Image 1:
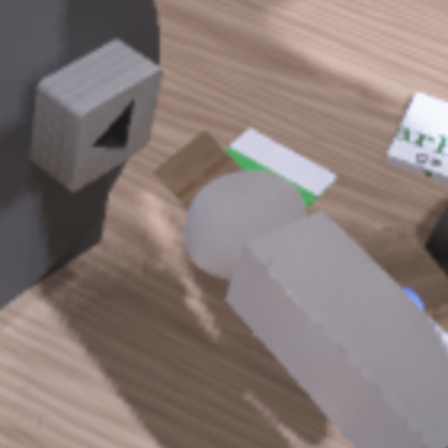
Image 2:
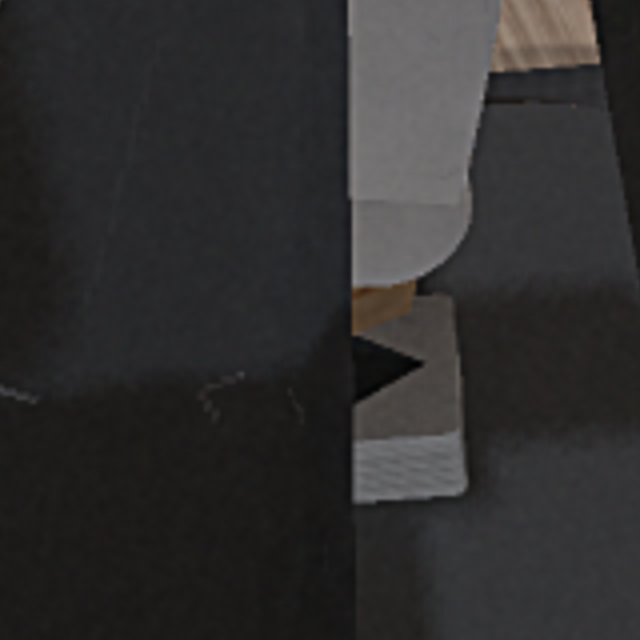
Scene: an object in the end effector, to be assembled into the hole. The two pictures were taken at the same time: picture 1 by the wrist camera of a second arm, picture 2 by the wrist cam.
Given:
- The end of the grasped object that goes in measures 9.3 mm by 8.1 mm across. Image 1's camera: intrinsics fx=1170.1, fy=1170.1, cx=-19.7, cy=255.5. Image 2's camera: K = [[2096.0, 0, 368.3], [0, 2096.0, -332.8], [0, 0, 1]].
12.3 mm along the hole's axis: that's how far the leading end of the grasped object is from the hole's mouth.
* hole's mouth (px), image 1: (117, 131)
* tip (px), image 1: (183, 159)
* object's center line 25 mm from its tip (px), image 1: (295, 279)
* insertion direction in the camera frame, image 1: [-0.66, -0.57, 0.48]
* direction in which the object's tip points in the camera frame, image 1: [-0.48, -0.67, 0.57]
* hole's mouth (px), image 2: (364, 368)
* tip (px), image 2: (350, 309)
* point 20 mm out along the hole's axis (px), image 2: (342, 223)
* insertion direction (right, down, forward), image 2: [0.10, 0.82, 0.56]
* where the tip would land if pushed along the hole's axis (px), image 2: (363, 396)
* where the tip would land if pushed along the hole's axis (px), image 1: (120, 114)
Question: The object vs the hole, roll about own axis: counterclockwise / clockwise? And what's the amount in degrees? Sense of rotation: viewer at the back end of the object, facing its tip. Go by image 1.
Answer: 0.6° counterclockwise
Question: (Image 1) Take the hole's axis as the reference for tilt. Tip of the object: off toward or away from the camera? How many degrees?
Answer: Away, 8.1°
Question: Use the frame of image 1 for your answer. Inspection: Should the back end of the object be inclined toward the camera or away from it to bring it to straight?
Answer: The back end should be inclined 8.1° away from the camera.
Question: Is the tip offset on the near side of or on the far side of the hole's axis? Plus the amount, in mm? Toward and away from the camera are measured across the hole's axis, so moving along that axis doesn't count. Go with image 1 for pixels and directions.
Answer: 2.2 mm to the near side
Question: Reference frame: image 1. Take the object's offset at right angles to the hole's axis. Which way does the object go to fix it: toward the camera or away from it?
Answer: Away from the camera, 2.2 mm.
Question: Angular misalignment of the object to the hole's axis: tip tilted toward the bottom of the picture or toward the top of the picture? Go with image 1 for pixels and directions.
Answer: up
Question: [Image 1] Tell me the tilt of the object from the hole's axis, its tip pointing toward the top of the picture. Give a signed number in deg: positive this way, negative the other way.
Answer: 9.7
